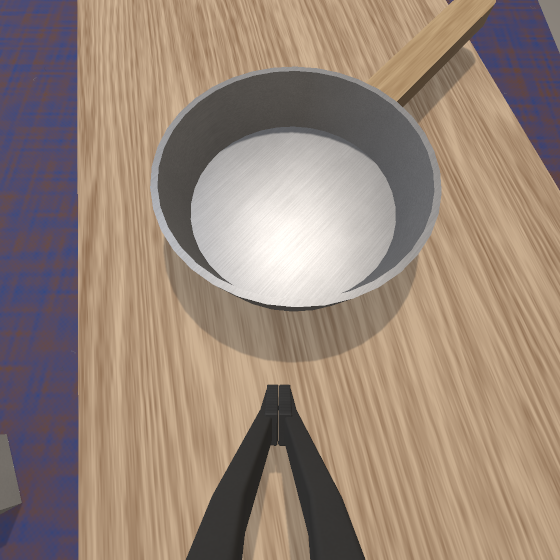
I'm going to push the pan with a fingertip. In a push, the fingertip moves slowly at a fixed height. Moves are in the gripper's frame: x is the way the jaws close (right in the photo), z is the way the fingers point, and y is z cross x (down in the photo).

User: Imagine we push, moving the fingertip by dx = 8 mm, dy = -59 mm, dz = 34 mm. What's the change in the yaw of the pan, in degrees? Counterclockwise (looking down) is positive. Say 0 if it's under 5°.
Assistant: 0

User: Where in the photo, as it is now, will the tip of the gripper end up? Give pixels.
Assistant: (295, 265)

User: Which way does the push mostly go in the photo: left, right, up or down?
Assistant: up

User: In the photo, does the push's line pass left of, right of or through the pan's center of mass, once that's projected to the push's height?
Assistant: Through it

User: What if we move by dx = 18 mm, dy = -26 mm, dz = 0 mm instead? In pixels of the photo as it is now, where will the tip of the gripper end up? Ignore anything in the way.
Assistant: (317, 346)

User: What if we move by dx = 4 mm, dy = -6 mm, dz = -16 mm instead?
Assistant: (287, 402)
